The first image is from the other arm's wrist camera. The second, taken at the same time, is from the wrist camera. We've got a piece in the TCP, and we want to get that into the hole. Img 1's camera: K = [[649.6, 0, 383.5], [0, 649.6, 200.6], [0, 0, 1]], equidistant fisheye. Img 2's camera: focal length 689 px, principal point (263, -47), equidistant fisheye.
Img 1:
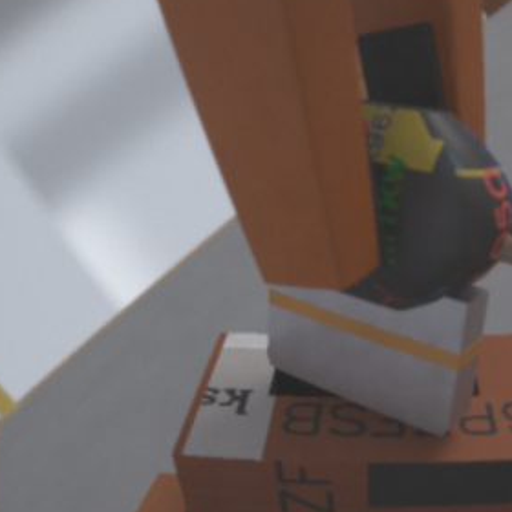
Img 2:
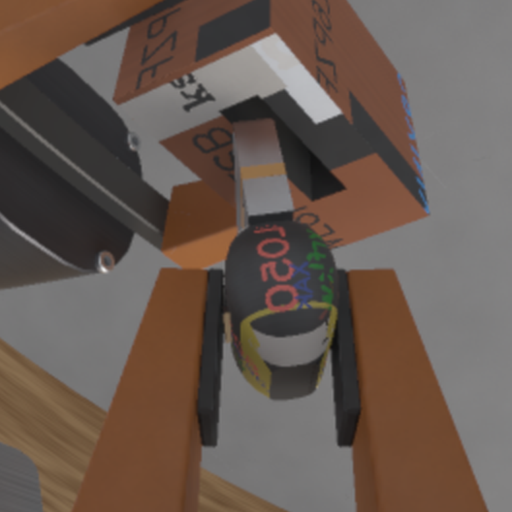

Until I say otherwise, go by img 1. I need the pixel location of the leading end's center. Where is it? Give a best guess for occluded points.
(362, 391)

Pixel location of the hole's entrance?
(374, 382)

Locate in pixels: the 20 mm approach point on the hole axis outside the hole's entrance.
(373, 240)

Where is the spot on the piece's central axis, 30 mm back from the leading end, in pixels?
(386, 142)

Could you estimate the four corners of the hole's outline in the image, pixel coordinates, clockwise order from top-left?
(275, 365), (474, 366), (480, 396), (267, 395)

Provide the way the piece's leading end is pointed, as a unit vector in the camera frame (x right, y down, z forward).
[-0.10, 0.97, 0.21]

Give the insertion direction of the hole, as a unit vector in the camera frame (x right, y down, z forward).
[0.00, 0.94, 0.35]

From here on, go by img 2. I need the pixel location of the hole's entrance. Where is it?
(287, 153)

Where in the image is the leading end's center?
(252, 172)

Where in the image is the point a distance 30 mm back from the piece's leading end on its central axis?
(288, 355)

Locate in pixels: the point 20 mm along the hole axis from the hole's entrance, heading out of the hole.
(289, 267)

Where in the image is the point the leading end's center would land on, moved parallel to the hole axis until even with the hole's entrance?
(252, 160)

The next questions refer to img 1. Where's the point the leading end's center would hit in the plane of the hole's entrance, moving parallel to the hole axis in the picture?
(362, 407)

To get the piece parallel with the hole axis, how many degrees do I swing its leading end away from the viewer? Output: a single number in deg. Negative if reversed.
7.7

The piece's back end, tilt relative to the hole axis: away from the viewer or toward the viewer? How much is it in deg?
away, 7.7°

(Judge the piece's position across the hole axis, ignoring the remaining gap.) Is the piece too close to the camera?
Yes.

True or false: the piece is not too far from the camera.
True

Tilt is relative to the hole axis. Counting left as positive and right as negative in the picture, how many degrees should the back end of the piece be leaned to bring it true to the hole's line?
5.7°

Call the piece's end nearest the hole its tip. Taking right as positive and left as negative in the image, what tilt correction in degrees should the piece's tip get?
5.7°

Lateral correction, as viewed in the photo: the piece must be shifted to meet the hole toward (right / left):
Right

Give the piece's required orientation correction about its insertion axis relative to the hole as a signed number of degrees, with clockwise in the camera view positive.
-32.9°

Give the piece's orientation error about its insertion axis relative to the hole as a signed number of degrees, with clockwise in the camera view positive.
32.9°
